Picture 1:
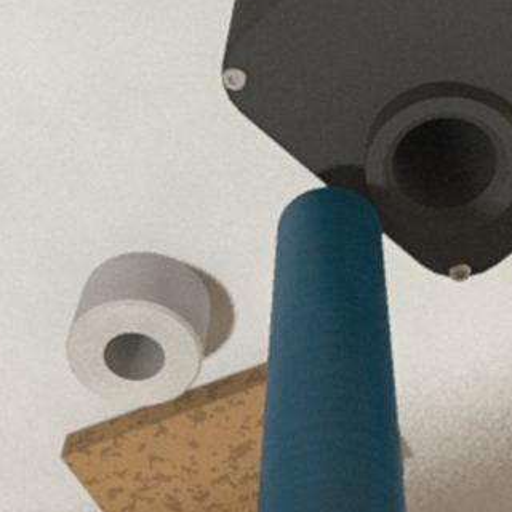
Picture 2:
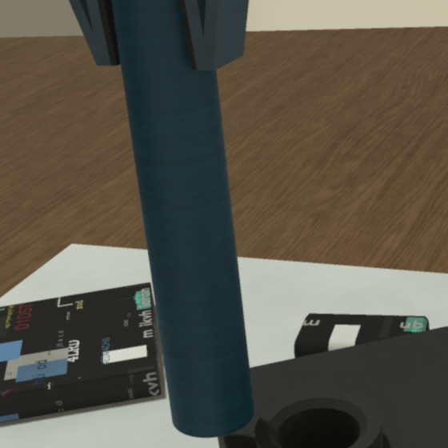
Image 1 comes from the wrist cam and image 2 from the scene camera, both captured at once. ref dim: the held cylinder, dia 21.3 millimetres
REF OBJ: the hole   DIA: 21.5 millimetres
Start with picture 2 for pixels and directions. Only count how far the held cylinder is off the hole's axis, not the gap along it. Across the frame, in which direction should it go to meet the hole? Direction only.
right
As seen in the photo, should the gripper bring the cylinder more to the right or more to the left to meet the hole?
It should bring it more to the right.
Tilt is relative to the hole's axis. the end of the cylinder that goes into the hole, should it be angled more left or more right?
right
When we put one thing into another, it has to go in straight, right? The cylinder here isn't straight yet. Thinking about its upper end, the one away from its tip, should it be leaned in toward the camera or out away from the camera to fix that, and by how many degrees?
In toward the camera, 2 degrees.
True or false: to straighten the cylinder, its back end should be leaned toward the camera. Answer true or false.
true
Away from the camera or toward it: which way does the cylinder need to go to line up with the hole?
toward
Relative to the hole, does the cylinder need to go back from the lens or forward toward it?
Forward toward the lens, 4.7 mm.
